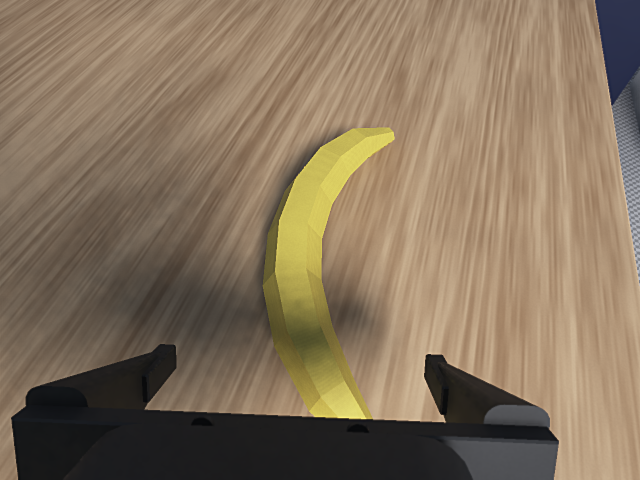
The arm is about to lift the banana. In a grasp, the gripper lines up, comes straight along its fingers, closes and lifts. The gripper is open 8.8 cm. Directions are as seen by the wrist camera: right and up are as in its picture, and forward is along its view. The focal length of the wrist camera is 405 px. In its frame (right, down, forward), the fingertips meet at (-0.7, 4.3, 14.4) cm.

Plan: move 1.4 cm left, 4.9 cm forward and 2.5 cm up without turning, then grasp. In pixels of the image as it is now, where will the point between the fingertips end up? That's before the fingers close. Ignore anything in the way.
(275, 276)

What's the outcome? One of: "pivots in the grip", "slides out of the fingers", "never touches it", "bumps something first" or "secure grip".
secure grip
